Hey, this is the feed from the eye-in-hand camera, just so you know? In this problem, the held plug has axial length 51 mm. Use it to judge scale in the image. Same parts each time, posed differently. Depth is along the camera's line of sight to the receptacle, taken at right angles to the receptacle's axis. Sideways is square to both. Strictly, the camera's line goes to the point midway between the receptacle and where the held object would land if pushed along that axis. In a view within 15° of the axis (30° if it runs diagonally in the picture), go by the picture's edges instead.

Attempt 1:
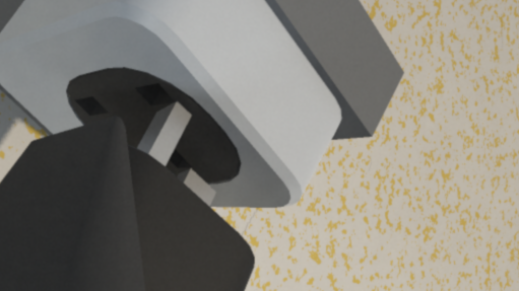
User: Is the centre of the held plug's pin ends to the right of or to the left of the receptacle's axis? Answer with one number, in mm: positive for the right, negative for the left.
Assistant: 7.2
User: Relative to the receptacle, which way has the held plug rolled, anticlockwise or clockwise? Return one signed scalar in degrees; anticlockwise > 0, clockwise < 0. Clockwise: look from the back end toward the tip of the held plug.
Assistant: 9
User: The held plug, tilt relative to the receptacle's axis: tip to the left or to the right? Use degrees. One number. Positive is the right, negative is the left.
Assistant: -3
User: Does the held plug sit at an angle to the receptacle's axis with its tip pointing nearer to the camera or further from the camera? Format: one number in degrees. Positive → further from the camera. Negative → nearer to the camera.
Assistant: 10
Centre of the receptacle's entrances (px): [150, 131]
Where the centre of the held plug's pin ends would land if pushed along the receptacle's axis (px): [180, 148]
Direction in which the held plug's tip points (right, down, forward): [0.40, -0.80, 0.46]

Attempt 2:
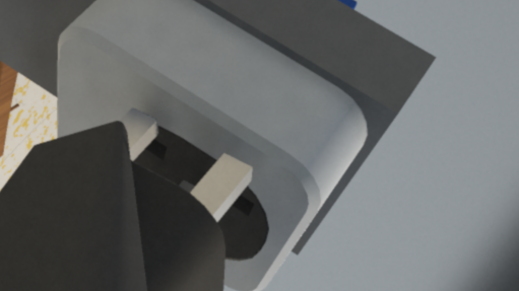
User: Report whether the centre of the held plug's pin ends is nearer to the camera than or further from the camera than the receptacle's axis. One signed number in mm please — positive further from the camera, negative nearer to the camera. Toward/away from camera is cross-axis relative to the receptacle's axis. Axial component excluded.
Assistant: -11.9
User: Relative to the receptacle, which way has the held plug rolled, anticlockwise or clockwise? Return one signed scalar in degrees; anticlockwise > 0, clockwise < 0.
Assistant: 13
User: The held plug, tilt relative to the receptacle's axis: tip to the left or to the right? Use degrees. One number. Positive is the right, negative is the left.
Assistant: 1
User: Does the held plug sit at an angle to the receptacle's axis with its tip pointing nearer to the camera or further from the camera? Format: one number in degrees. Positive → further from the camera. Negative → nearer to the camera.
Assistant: -1
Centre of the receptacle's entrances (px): [185, 195]
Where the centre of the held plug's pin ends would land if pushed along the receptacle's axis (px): [196, 166]
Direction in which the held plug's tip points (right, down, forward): [0.59, -0.70, 0.40]

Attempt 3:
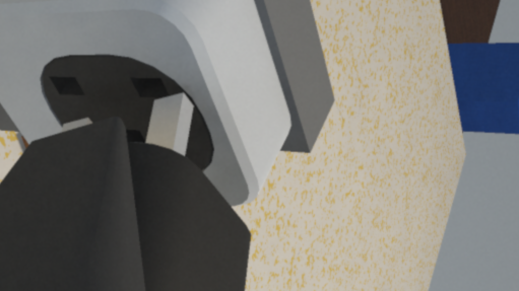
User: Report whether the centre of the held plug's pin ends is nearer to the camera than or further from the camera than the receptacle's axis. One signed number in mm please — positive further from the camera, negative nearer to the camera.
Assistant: -6.9
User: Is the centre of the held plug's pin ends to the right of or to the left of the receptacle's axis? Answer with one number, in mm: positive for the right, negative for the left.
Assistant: 7.0
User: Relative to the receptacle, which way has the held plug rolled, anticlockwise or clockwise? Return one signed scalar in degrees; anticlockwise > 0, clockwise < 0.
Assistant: 6
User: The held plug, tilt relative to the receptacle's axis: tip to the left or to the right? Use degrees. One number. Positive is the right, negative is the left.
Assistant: -16
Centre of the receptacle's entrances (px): [124, 120]
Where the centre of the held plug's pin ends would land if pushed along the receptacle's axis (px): [162, 121]
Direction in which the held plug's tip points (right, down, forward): [0.17, -0.88, 0.45]

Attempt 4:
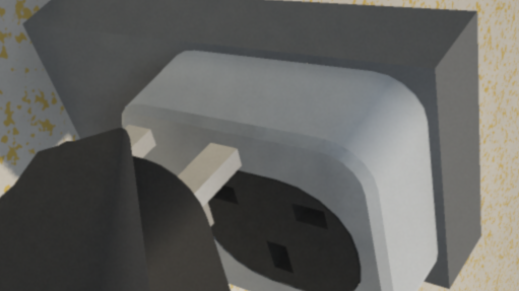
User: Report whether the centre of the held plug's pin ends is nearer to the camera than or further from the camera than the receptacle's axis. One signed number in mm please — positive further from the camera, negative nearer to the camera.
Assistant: -7.2
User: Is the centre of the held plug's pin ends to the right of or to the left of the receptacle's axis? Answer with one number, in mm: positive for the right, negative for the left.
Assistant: -20.6
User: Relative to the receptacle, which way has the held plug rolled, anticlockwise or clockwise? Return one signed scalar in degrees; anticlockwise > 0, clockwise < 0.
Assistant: 0
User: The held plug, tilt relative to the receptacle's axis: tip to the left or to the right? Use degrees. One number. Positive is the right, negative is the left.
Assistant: 2
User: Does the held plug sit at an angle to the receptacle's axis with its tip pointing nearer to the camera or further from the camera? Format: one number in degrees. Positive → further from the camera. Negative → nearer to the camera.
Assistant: 2
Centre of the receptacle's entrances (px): [273, 234]
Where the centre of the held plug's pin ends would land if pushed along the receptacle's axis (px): [210, 161]
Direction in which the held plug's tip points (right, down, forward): [0.62, -0.66, 0.43]

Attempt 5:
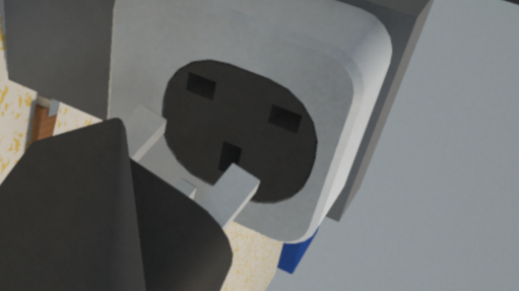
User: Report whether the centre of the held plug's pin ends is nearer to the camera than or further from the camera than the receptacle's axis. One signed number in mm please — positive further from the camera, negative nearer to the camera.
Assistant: -9.7
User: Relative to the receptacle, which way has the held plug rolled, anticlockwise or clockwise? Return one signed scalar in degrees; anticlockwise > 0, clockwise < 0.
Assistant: -10
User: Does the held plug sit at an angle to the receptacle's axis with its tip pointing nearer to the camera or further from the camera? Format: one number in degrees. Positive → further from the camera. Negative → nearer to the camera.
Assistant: -15
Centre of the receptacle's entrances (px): [234, 135]
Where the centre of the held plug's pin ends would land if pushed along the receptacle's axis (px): [252, 106]
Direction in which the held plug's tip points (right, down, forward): [0.59, -0.70, 0.40]

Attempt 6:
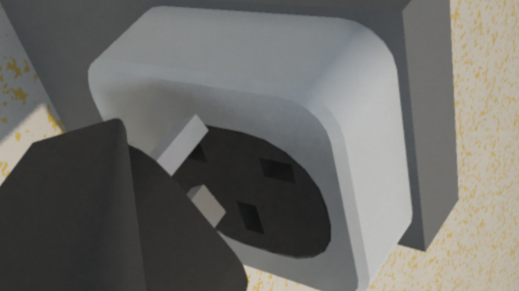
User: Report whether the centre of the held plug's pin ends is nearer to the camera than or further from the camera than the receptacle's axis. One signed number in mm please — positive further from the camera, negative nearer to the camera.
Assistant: -1.3
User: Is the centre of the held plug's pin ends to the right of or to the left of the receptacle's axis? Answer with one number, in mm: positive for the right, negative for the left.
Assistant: -11.7
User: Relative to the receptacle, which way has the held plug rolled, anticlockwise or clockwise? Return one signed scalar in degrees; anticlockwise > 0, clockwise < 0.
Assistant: 26
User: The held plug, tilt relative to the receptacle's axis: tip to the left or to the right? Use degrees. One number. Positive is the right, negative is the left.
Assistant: -2
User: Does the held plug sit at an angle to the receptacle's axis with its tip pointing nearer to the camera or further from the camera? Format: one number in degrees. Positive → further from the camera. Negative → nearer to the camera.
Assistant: 3
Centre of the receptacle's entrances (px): [242, 193]
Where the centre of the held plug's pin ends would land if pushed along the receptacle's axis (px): [203, 155]
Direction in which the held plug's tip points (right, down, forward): [0.55, -0.70, 0.45]

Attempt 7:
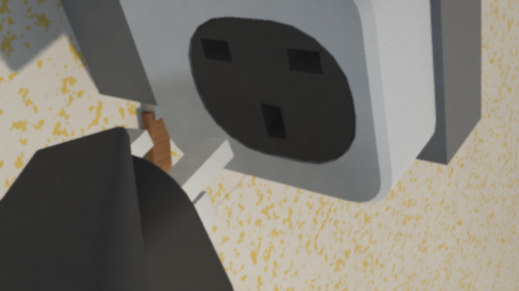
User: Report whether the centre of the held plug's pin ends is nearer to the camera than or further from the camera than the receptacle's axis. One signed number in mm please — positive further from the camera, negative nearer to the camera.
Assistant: 5.5
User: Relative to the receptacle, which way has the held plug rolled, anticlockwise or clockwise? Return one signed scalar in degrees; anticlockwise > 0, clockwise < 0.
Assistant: 7
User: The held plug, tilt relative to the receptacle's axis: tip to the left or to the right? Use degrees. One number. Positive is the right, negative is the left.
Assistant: 0
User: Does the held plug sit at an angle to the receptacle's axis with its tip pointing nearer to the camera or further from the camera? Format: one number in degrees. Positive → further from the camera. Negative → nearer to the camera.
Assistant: 0
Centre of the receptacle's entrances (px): [267, 93]
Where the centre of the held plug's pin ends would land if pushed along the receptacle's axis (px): [258, 108]
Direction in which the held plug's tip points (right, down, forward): [0.62, -0.67, 0.40]

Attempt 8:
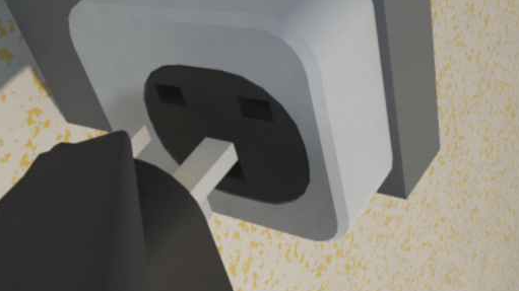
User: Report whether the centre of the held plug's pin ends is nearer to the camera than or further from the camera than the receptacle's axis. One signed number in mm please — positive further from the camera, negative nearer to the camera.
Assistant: 0.0
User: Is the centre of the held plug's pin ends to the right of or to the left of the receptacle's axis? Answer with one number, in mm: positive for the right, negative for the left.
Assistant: 0.0
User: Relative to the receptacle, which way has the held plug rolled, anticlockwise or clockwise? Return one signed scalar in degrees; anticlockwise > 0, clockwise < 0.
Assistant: 0
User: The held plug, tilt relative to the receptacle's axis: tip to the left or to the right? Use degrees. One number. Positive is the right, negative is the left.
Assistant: 0
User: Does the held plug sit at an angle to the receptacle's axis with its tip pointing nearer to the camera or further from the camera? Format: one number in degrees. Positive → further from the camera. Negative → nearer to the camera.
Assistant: 0
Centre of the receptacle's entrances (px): [222, 137]
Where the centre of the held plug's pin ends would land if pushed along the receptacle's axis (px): [222, 137]
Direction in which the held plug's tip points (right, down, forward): [0.59, -0.70, 0.40]
